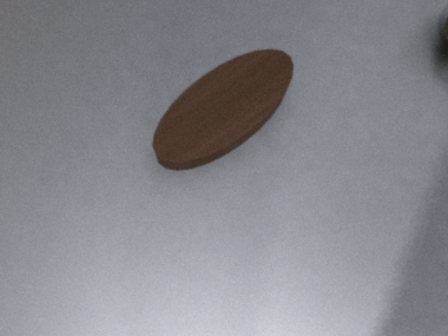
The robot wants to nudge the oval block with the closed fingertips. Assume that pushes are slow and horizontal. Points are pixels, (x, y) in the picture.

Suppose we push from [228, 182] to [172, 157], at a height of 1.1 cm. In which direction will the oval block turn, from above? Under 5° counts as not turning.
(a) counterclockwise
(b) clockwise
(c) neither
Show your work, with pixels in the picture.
In the picture, it goes mostly left.
The center of mass is at [222, 111].
The push's line passes below the center of mass.
Pushing left, below the center of mass, turns it clockwise.
Answer: b
